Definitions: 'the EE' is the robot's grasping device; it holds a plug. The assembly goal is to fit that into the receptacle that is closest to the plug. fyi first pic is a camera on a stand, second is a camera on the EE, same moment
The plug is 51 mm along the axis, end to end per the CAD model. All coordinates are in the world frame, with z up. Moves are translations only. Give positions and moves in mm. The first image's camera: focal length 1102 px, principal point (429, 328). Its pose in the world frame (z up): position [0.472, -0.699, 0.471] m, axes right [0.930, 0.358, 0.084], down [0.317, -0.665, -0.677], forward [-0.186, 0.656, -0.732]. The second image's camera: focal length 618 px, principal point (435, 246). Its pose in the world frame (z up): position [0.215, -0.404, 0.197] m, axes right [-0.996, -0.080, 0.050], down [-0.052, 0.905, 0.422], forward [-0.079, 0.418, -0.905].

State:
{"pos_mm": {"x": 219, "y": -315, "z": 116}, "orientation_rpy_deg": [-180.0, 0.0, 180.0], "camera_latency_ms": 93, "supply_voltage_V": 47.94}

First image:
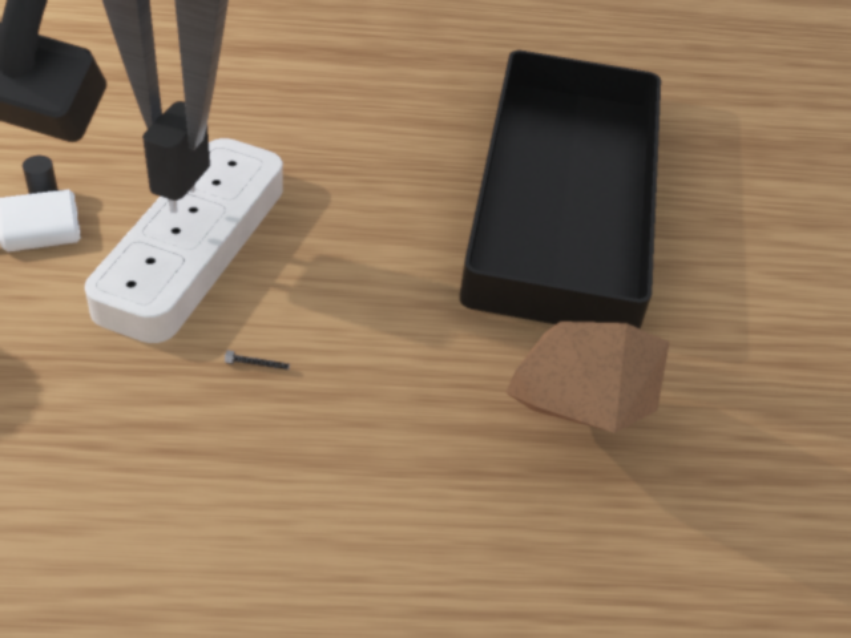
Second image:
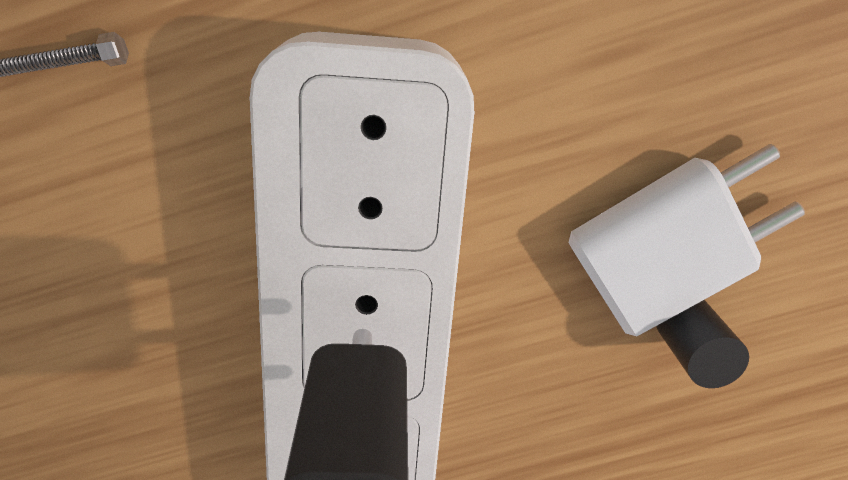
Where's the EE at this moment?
{"x": 219, "y": -315, "z": 116}

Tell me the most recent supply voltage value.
47.94 V

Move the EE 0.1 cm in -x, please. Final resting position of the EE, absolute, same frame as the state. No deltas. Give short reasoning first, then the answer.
Now at {"x": 219, "y": -315, "z": 116}
Move by {"x": -1, "y": 0, "z": 0}
x: 219 - 1 = 218
y: -315 + 0 = -315
z: 116 + 0 = 116
So: {"x": 218, "y": -315, "z": 116}
